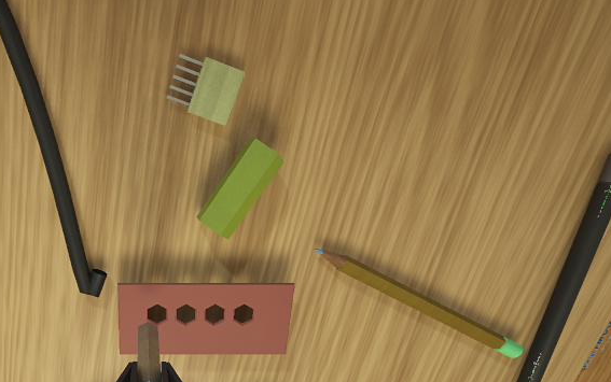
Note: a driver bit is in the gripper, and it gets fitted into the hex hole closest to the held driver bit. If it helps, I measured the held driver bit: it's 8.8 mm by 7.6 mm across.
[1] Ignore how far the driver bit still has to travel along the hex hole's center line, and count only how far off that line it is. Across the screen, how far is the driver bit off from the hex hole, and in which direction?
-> 4 mm to the left
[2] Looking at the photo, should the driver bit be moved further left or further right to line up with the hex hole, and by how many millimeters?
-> Further right, 4 mm
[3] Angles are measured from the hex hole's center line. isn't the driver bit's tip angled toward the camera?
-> yes
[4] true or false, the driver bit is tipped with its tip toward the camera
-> true
